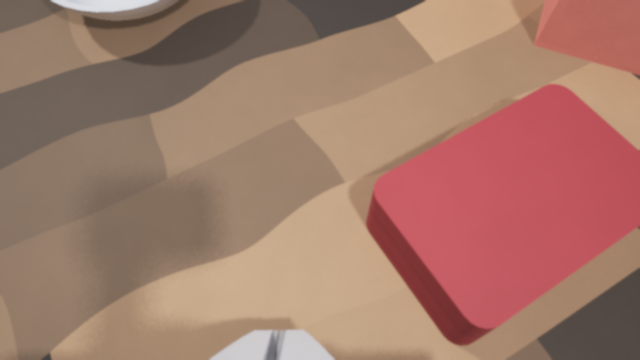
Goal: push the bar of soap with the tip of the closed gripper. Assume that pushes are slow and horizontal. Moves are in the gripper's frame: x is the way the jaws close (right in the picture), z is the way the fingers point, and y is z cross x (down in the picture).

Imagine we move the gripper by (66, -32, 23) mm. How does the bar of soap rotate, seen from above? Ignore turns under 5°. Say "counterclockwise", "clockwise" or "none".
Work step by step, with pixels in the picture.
The push goes from (279, 349) to (481, 224).
In the picture, it goes mostly right.
The center of mass is at (510, 206). Projected to the push's height, it's at (513, 202).
The push's line passes through the center of mass.
Pushing right, through the center of mass, slides it with almost no turn.
Answer: none
